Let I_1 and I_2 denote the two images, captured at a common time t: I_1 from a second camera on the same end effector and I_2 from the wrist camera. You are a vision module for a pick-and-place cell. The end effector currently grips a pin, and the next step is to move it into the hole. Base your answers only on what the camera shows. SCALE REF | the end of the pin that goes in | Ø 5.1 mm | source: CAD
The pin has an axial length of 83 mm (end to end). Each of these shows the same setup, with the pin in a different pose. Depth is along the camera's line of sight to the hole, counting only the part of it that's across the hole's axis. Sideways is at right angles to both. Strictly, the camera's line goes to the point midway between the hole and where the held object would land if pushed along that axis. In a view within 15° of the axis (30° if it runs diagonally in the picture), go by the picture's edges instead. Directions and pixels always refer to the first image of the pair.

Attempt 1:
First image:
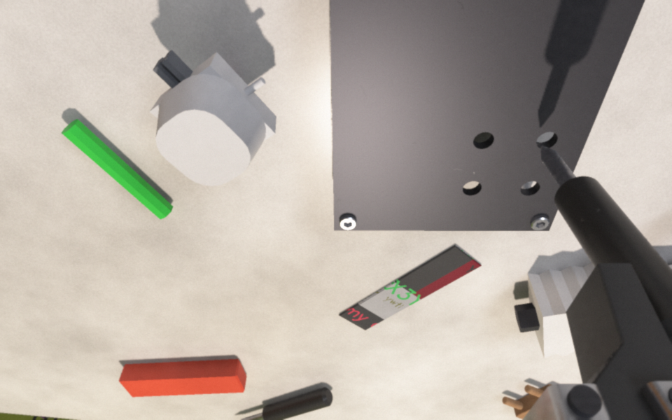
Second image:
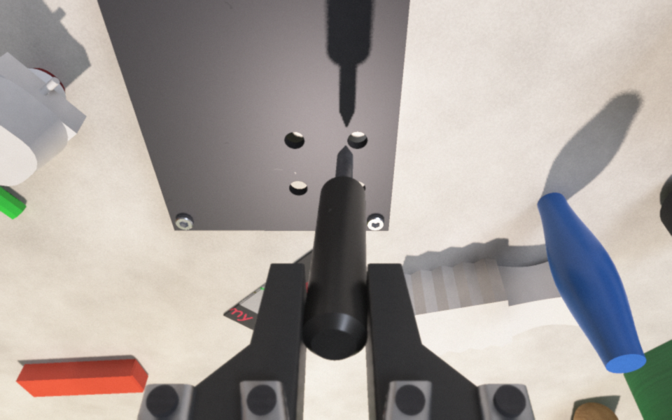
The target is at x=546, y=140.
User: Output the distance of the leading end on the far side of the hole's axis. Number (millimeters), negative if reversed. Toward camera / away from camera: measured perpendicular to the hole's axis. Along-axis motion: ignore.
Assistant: -3.8

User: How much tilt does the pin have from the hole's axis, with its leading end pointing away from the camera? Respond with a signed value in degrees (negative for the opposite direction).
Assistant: 9.5

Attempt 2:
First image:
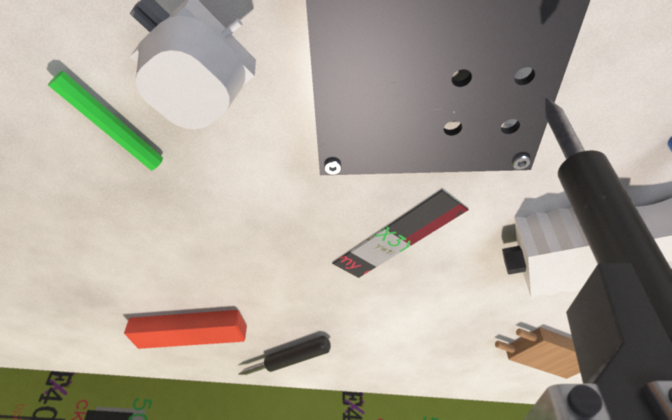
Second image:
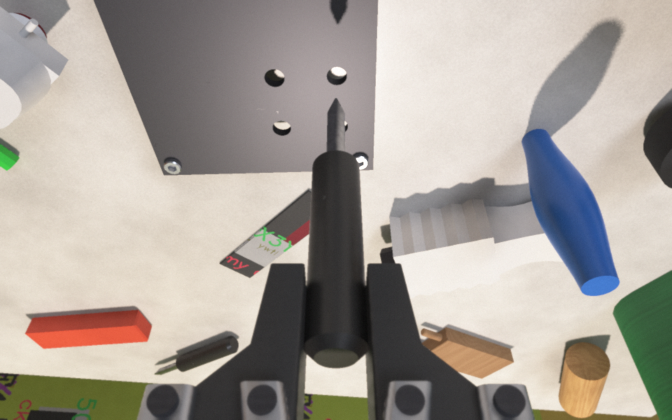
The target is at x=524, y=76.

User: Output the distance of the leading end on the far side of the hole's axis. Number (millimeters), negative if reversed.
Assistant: -4.3

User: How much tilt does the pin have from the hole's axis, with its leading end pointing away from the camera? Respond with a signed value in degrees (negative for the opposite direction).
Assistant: 0.0

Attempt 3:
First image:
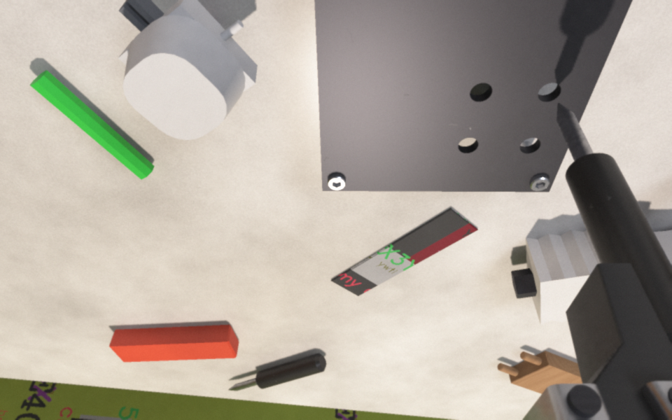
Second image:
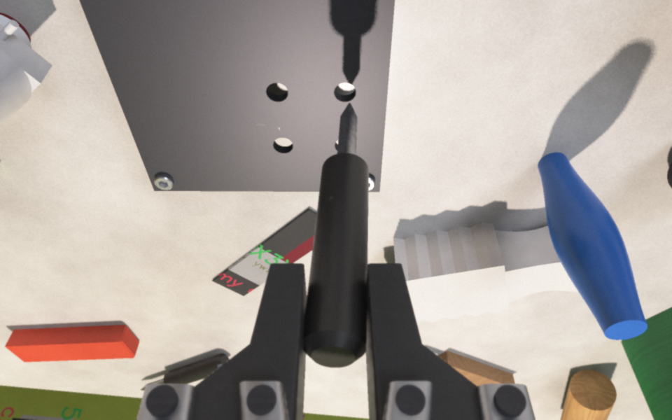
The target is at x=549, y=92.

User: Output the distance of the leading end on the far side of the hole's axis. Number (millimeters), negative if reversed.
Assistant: 1.3

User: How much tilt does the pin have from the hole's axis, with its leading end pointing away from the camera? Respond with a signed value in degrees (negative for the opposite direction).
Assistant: 2.2

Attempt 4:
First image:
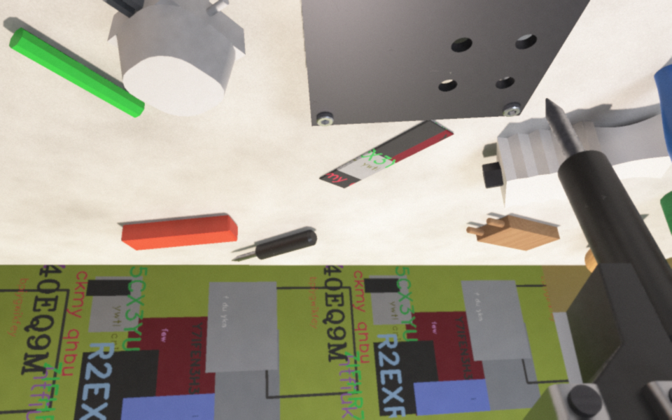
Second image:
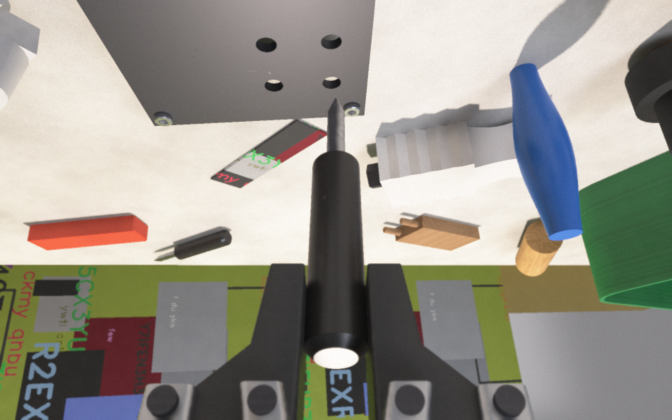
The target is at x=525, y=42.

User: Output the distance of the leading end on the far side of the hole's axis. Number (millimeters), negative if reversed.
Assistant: -2.4

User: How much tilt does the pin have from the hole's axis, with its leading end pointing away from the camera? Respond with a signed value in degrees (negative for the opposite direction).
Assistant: 19.1

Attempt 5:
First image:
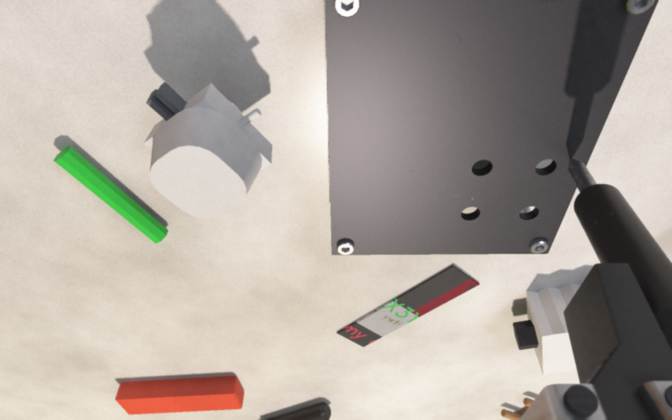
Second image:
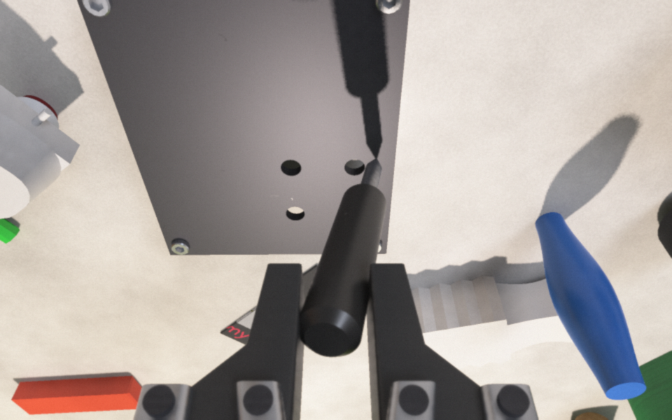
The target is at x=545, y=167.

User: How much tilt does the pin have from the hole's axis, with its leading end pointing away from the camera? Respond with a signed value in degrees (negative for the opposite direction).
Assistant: 17.4
